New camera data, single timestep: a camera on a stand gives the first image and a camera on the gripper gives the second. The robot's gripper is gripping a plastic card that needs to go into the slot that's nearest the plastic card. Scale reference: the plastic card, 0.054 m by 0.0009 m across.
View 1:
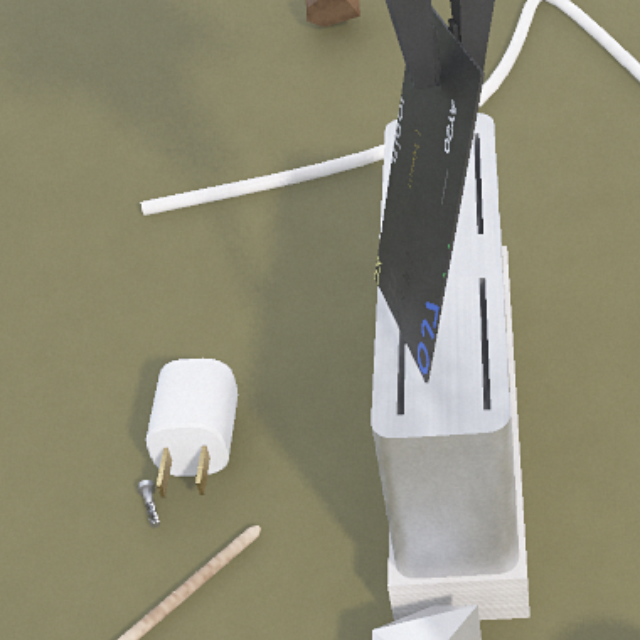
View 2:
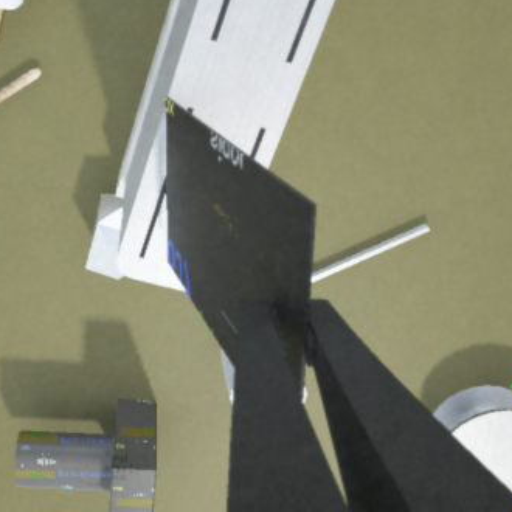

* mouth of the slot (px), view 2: (164, 186)
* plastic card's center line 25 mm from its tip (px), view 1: (412, 249)
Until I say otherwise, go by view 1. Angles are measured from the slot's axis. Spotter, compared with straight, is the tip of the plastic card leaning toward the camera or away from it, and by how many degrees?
Toward the camera, 8.1°
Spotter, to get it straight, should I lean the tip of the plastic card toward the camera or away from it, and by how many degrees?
Away from the camera, 8.1°
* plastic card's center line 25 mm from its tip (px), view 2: (194, 213)
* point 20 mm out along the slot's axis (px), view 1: (394, 290)
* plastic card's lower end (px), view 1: (399, 327)
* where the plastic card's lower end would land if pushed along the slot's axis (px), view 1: (401, 337)
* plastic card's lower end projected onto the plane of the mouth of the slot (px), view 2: (167, 177)
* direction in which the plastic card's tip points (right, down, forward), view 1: [-0.16, 0.81, 0.57]
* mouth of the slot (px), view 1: (402, 345)
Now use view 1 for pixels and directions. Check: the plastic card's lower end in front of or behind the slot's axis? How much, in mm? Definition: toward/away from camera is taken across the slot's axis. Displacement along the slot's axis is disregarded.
3.4 mm behind
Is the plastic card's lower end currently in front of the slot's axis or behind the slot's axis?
behind
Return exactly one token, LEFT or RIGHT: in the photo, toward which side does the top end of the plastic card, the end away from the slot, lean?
RIGHT
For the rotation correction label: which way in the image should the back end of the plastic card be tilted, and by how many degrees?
Left, 14.6°
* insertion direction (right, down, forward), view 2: [0.00, -0.37, 0.93]
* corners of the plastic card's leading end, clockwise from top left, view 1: (375, 280), (378, 280), (426, 380), (423, 380)
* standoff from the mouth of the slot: 3.6 mm
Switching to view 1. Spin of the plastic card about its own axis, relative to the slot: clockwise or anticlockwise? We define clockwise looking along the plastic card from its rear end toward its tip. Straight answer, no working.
anticlockwise
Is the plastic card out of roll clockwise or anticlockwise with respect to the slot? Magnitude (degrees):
16.3° anticlockwise
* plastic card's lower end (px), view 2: (167, 182)
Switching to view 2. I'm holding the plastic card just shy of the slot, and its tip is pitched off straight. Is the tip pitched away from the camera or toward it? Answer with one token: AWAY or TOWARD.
AWAY
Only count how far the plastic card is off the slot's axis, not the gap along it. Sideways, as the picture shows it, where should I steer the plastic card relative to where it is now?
Further left
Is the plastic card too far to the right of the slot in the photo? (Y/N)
Y
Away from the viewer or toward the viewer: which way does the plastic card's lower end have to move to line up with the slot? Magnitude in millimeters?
3.3 mm away
